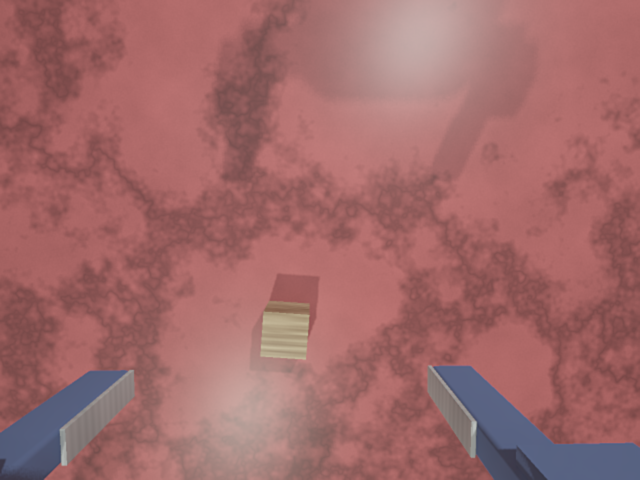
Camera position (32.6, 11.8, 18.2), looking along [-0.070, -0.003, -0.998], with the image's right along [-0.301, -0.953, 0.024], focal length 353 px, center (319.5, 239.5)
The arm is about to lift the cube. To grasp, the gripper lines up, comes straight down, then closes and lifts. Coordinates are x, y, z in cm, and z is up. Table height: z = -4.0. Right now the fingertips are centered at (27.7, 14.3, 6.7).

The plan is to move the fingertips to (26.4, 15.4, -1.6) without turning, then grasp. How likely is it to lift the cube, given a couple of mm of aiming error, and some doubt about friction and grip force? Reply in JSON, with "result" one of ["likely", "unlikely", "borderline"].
{"result": "borderline"}
